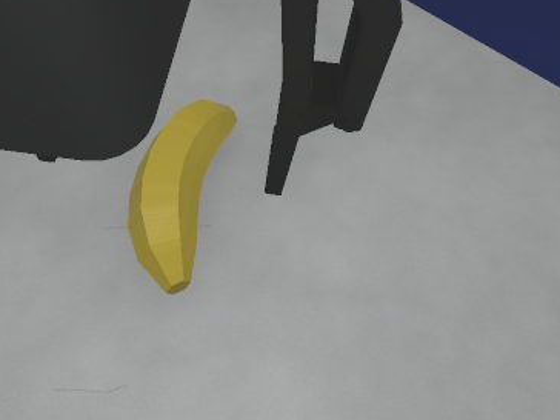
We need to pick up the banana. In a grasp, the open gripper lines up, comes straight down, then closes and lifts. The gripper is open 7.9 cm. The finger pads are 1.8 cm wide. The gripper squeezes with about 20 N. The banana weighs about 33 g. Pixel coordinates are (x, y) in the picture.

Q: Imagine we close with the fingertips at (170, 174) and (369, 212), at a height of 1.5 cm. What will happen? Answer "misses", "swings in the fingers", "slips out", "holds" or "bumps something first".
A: bumps something first
